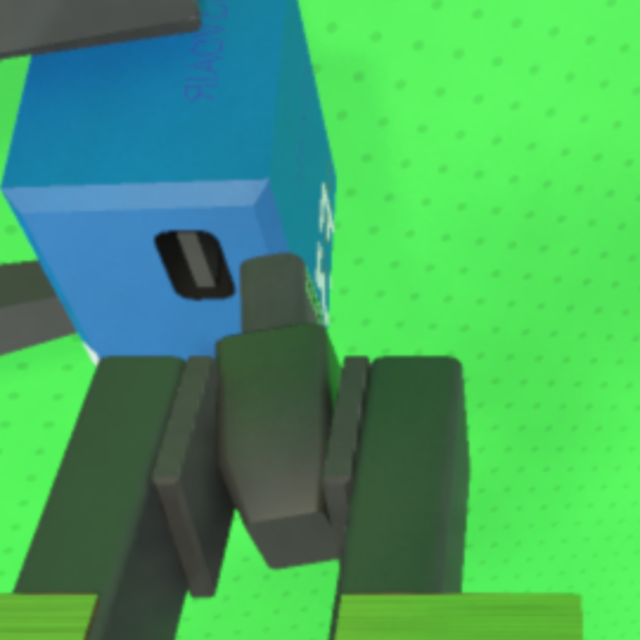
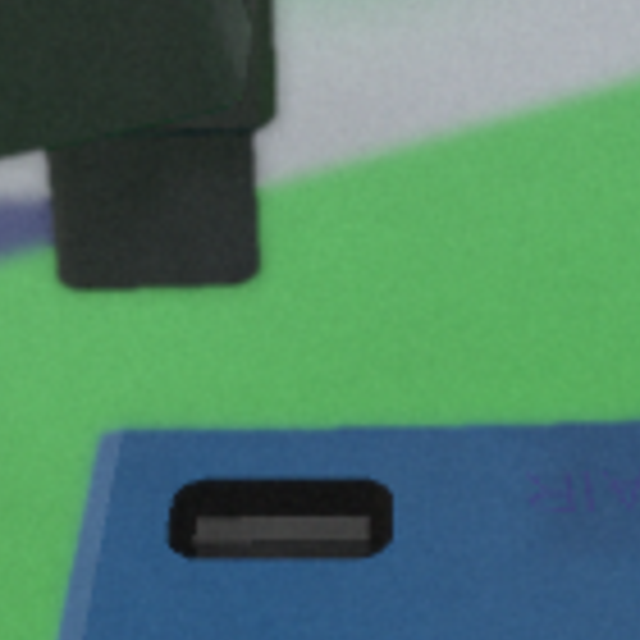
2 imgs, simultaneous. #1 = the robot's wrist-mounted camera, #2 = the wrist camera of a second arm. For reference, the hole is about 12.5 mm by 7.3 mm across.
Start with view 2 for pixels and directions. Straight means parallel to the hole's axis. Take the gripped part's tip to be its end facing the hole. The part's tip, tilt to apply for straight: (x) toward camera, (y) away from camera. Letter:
y
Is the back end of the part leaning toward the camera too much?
No
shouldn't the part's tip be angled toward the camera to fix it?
no
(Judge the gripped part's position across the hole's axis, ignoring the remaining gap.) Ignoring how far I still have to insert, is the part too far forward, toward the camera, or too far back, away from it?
It's too far back.
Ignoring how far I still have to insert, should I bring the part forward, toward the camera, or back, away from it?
I should bring it forward.
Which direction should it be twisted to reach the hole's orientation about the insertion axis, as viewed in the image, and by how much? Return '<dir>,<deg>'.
clockwise,4
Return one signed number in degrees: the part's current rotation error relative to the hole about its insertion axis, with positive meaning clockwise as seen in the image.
-4
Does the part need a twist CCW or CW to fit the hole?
It needs a 4° twist CW.
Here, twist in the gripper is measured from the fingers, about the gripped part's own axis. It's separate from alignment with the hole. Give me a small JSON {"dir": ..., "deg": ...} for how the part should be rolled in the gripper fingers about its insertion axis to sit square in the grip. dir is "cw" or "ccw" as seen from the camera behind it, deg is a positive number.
{"dir": "cw", "deg": 4}
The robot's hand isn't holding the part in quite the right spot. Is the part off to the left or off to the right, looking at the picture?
It's off to the left.
